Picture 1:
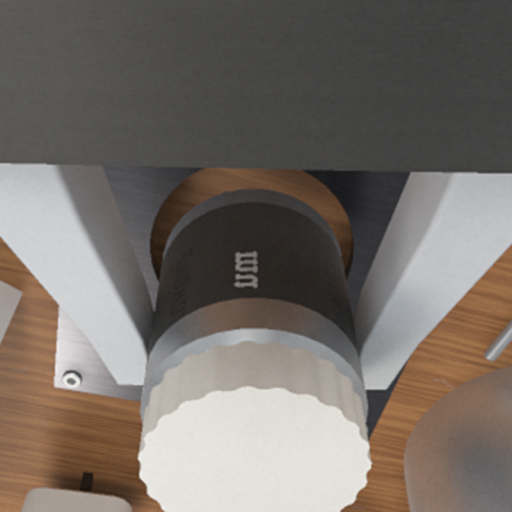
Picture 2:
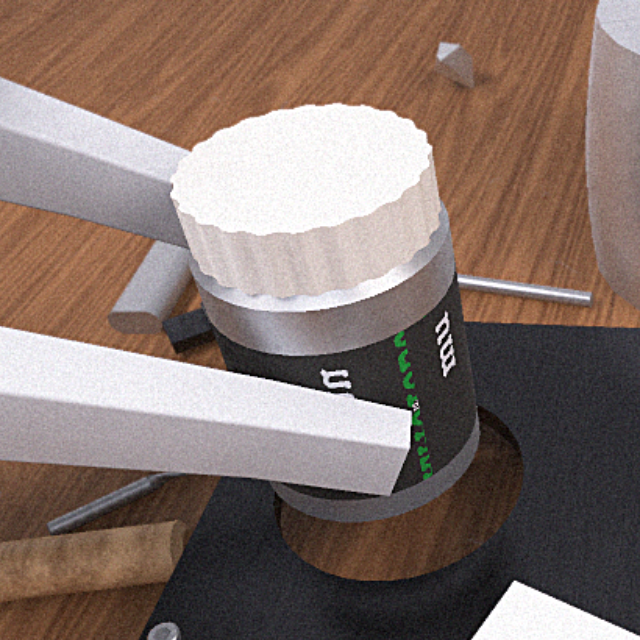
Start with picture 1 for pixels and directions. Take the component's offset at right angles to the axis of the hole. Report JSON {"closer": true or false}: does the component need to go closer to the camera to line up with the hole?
{"closer": false}
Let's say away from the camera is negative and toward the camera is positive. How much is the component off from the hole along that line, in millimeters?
+3.5 mm
